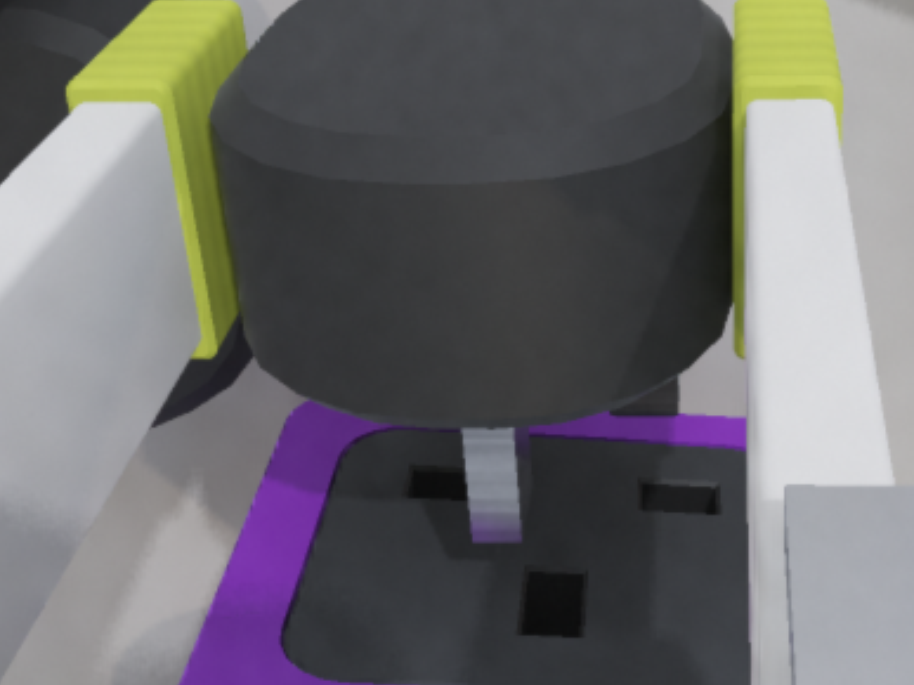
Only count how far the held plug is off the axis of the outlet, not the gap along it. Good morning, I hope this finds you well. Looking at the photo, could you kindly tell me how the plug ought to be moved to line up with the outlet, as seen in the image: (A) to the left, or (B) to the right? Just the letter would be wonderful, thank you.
B

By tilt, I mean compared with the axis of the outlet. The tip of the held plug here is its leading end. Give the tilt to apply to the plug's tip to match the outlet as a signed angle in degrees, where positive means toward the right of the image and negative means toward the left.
-5°

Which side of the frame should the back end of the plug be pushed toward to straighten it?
Right

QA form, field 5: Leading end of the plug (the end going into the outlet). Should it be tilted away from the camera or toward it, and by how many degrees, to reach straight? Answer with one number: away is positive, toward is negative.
-2°

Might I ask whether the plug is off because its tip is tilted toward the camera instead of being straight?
No

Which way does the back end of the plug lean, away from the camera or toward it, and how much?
Toward the camera, 2 degrees.

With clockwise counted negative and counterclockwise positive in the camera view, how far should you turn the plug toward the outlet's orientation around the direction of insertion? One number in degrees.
+2°

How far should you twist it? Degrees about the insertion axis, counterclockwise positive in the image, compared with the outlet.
+2

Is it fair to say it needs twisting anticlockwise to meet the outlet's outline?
Yes
